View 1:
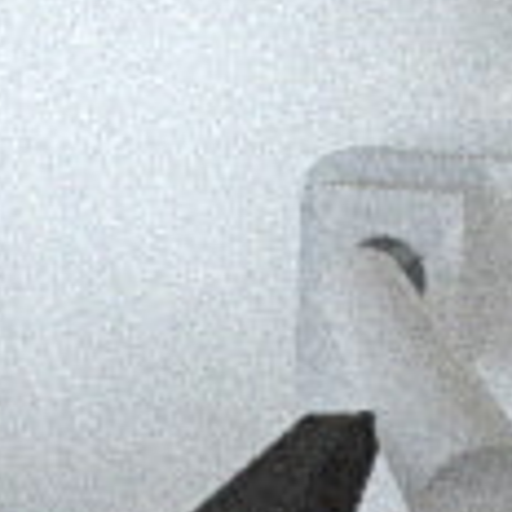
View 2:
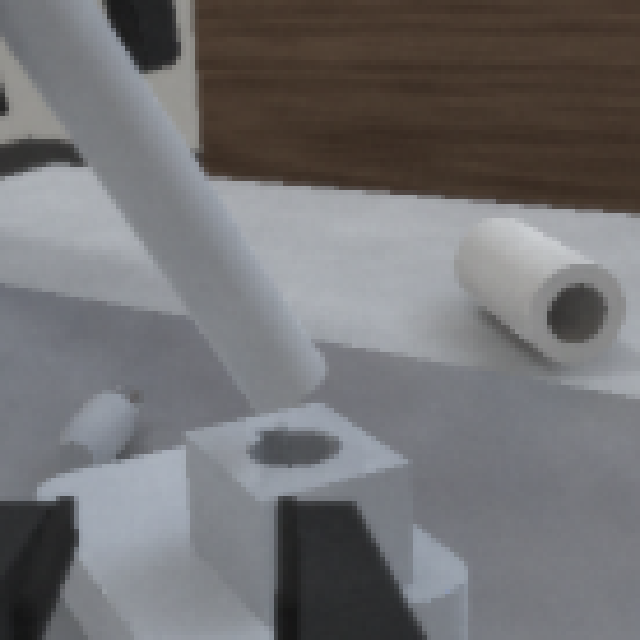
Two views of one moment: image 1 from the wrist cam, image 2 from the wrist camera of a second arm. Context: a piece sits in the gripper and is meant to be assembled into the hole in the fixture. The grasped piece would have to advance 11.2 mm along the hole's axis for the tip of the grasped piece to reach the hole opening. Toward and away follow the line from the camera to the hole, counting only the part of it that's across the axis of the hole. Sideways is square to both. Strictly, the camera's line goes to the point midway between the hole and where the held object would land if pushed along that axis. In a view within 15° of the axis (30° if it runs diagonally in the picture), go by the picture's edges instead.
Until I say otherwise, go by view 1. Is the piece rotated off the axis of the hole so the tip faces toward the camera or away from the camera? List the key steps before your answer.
Tip at (362, 289)
50 mm back along its center line: (421, 394)
If it were straight, that would be at (227, 345)
The difference has a component of 139.1 px toward the camera
At about 7.3 px/mm, that's 139.1 / 7.3 = 19.1 mm
Its tail end leans asin(19.1 / 50) = 22° that way, so its tip points away from the camera
Answer: Away
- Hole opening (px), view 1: (383, 280)
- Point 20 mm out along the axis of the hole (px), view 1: (343, 296)
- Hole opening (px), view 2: (293, 447)
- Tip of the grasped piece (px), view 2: (289, 385)
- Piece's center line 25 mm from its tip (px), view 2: (211, 267)
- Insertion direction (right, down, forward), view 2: [0.04, 0.95, 0.31]
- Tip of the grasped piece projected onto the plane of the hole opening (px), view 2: (292, 447)
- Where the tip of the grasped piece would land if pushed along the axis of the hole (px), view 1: (384, 280)
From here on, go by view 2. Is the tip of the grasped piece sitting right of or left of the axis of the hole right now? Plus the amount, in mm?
0.1 mm left
